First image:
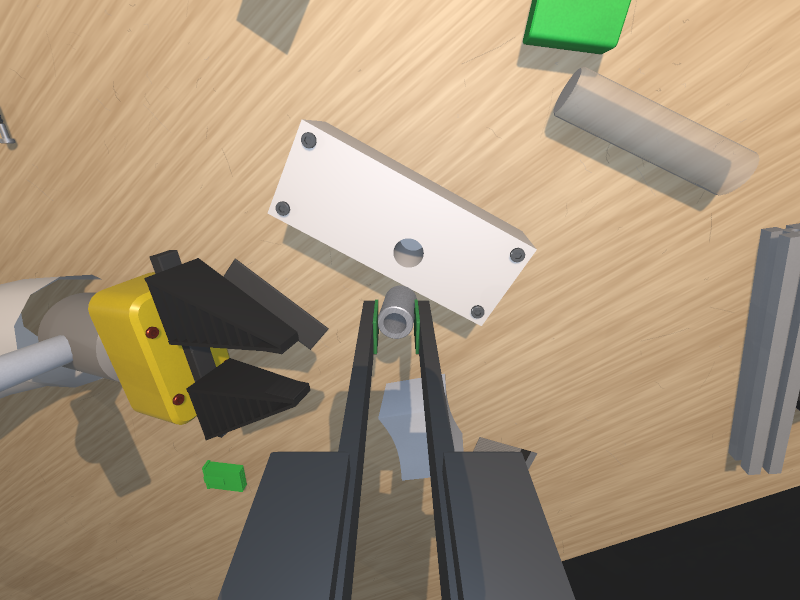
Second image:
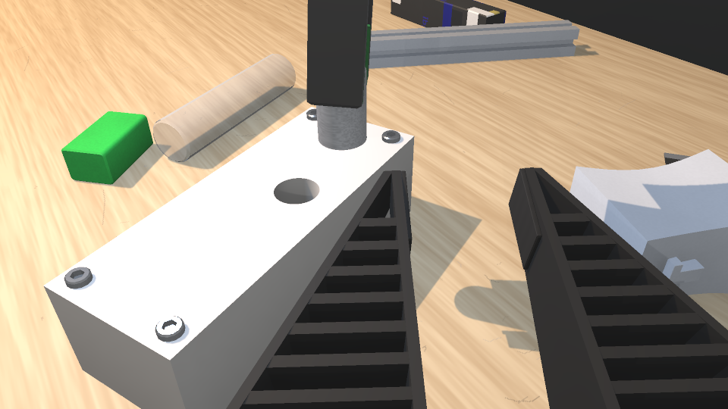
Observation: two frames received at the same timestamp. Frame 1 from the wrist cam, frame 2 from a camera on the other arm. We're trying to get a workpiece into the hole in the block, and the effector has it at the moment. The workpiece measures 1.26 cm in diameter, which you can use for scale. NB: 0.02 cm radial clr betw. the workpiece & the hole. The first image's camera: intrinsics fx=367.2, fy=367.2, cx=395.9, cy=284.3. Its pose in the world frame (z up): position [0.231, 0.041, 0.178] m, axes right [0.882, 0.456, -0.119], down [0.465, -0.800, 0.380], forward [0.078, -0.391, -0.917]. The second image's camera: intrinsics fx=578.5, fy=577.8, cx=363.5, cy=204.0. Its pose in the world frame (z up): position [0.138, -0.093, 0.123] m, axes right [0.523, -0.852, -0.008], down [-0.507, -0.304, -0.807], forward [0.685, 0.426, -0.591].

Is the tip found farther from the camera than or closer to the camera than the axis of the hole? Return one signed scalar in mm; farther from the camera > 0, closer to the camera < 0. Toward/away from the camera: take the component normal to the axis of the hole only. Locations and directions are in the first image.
+13.5
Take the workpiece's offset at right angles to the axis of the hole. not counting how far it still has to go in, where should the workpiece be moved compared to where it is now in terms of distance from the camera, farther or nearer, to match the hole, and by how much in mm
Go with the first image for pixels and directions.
nearer, 13.5 mm
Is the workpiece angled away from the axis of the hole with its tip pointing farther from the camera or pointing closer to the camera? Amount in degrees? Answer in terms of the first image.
0°
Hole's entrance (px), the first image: [408, 253]
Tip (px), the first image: [401, 300]
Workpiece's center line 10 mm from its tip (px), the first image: [398, 311]
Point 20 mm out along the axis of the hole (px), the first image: [403, 269]
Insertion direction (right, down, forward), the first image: [0.12, -0.38, 0.92]
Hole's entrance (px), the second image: [296, 190]
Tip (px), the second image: [342, 137]
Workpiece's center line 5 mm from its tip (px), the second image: [341, 120]
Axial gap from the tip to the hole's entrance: 18.1 mm
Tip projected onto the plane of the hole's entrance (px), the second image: [344, 194]
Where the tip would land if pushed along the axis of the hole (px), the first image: [405, 282]
